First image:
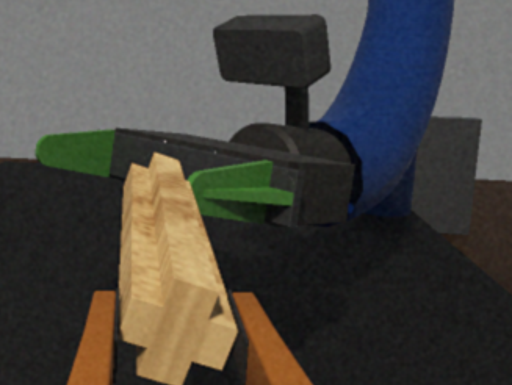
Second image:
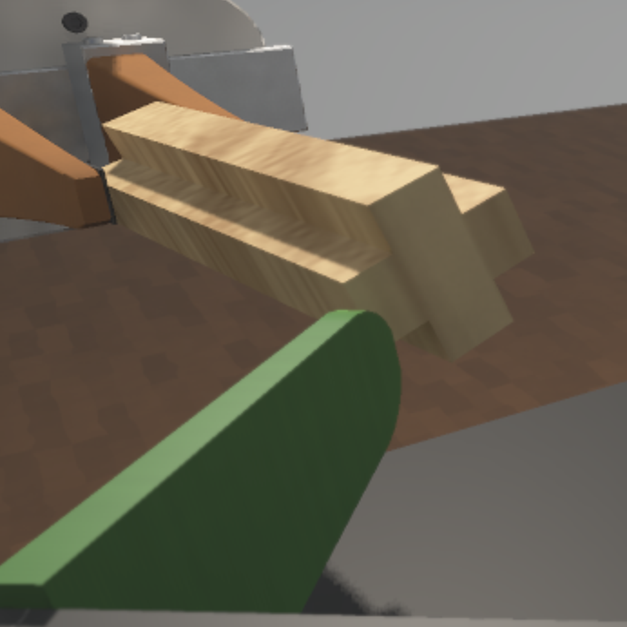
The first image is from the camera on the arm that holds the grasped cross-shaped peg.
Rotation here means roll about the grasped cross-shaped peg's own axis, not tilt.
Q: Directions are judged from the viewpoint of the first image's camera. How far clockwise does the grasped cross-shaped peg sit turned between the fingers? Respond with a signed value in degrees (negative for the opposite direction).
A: 18
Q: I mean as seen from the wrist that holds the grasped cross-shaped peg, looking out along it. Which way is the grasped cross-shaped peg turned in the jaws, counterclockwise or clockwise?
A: Clockwise
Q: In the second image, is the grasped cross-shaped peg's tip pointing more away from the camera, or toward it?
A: Toward
